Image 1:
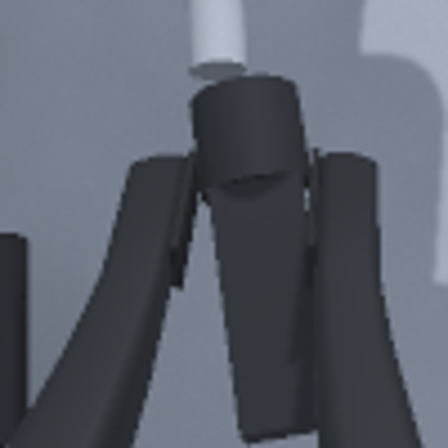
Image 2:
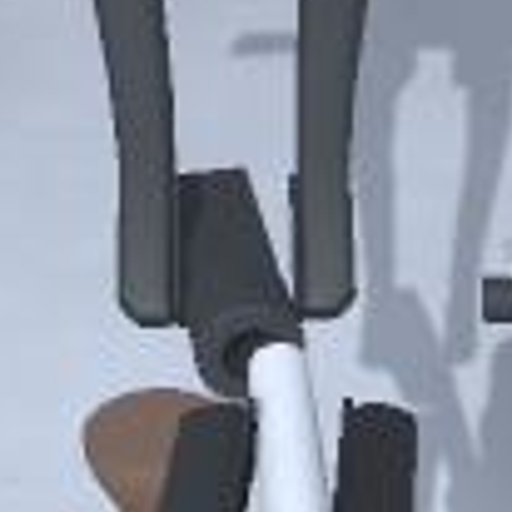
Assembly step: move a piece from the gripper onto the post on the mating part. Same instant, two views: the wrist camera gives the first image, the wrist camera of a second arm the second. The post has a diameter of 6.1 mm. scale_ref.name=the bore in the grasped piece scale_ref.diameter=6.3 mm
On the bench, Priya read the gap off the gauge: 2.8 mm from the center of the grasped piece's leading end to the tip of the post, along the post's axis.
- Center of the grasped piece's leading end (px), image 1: (243, 94)
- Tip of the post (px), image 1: (218, 70)
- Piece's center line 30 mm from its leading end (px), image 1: (286, 388)
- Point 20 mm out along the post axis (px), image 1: (225, 261)
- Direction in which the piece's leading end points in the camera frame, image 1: [-0.18, -0.90, 0.39]
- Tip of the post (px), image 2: (278, 369)
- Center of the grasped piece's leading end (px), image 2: (251, 355)
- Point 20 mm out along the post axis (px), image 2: (265, 269)
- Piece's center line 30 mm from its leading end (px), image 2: (213, 217)
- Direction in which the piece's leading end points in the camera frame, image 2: [0.25, 0.49, -0.83]
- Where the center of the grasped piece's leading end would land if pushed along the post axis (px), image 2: (253, 371)
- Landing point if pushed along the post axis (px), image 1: (242, 68)
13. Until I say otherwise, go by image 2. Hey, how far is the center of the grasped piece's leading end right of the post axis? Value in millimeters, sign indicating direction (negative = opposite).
-2.5
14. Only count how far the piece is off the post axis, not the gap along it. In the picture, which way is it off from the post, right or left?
left
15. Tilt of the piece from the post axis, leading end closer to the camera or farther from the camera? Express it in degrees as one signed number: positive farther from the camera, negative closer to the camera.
+0.6
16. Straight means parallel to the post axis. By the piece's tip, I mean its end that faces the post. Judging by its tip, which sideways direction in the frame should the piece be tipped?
Left
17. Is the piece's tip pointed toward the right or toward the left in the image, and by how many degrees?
Toward the right, 5.3°
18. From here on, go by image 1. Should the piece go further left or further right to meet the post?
left
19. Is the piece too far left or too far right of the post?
right
